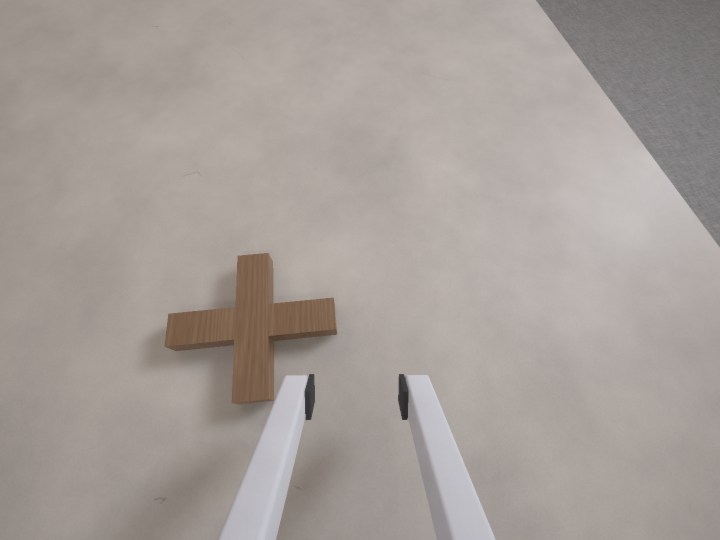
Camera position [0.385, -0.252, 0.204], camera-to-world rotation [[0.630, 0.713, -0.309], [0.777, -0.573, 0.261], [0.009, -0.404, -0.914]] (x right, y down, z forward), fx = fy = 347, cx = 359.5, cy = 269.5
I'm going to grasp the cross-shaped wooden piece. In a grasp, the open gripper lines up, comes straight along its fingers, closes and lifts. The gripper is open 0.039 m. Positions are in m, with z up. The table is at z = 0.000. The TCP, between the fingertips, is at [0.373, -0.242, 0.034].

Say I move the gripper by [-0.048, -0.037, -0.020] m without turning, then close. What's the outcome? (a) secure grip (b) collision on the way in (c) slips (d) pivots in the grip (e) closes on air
a

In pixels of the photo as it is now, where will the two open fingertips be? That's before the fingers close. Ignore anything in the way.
[209, 363] and [282, 363]
